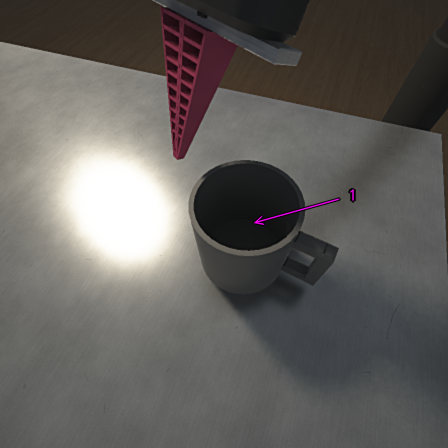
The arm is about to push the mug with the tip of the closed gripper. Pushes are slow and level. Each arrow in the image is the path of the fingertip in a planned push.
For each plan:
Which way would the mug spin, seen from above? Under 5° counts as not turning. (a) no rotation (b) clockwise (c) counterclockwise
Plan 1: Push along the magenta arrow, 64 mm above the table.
a
